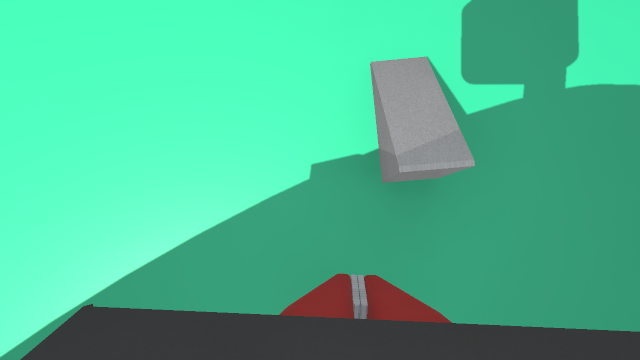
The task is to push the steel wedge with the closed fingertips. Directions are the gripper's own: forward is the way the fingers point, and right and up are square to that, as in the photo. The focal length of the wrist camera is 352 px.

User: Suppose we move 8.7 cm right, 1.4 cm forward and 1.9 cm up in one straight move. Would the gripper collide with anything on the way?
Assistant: No

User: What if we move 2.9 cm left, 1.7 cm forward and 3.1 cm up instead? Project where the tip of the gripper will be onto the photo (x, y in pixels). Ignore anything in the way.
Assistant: (282, 186)
